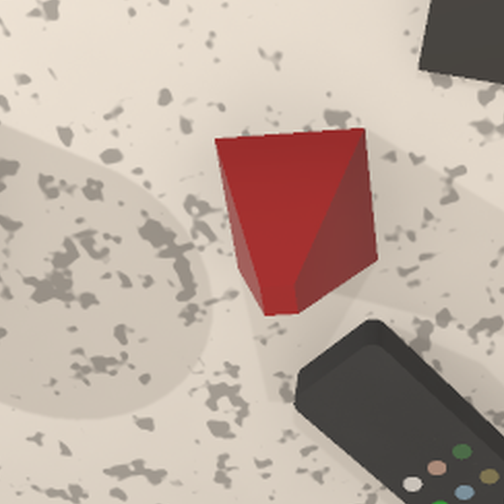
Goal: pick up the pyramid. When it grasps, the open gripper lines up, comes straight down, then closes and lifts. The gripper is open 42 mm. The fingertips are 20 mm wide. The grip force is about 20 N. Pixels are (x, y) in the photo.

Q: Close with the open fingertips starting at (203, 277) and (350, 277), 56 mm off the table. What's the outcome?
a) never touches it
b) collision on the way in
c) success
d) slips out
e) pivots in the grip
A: c
